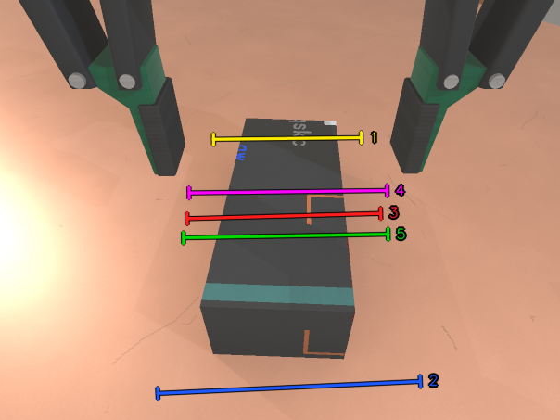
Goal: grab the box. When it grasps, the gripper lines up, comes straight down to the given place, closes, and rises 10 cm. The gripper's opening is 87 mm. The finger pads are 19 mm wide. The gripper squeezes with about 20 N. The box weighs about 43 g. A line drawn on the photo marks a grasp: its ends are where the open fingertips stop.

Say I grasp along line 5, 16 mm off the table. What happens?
It's held firmly, and lifts cleanly.
